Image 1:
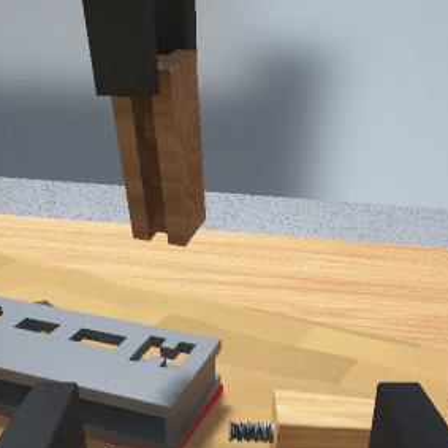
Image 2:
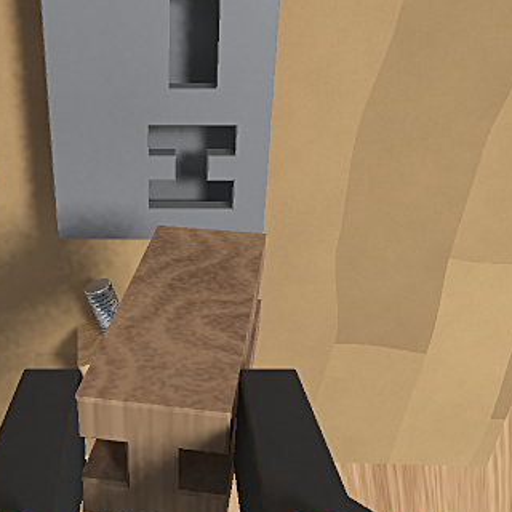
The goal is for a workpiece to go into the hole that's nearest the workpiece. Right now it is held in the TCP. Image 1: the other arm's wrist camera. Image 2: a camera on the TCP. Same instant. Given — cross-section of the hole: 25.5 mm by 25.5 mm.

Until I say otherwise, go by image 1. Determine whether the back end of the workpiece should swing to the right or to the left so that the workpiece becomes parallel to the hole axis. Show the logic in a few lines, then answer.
Tip at (170, 229)
50 mm back along its center line: (158, 113)
If it were straight, that would be at (166, 107)
The difference has a component of 9.0 px to the left
At about 2.56 px/mm, that's 9.0 / 2.56 = 3.5 mm
Its back end leans asin(3.5 / 50) = 4° that way, so its tip points to the right
Answer: Right
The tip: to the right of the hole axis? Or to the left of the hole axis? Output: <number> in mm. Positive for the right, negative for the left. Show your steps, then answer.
Tip at (170, 229), hole at (163, 351)
Gap along the axis ≈ 62.8 mm
Pushed straight in, it lands at (174, 351)
Its miss has a component of 11.2 px to the right
Scale that way ≈ 2.0 px/mm
Offset = 11.2 / 2.0 = 5.6 mm
Answer: 5.6
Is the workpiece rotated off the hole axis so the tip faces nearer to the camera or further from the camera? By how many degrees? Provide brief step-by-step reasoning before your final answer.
If it were straight, the workpiece would be seen about 71° from end-on
It's seen about 61° from end-on
Its back end leans 71 - 61 = 10° nearer to the camera, so its tip points further from the camera
Answer: Further, 10 degrees
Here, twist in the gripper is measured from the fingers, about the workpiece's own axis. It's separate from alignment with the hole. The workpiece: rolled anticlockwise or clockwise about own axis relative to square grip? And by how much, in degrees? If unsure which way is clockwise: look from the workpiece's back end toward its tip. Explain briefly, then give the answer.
Across its tip, its midline runs from (146, 225) to (195, 233)
Square in the fingers, that would run from (146, 225) to (195, 233)
So it's rolled about 0°
Answer: 0 degrees
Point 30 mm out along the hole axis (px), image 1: (160, 297)
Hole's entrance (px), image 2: (191, 168)
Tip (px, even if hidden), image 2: (210, 277)
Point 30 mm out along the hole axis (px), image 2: (194, 205)
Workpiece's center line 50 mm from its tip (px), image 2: (172, 398)
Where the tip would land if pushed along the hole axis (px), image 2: (199, 184)
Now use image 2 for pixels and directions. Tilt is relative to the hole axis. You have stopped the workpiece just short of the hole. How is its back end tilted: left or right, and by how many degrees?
Left, 11°
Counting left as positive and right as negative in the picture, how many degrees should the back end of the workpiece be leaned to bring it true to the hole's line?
-11°
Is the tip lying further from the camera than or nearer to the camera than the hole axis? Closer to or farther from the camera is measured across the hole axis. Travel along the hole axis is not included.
Further
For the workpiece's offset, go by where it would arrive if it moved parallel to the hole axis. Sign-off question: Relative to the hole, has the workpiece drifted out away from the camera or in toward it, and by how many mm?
Out away from the camera, 5.3 mm
